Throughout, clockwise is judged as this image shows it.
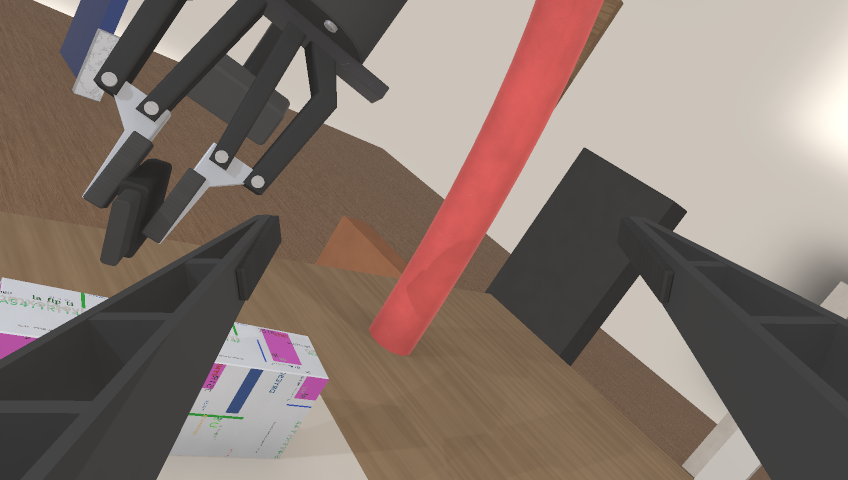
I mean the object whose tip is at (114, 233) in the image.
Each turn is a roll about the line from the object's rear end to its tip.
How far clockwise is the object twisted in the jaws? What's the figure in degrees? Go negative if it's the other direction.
-19
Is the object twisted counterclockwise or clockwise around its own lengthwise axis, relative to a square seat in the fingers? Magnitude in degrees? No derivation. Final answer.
19° counterclockwise
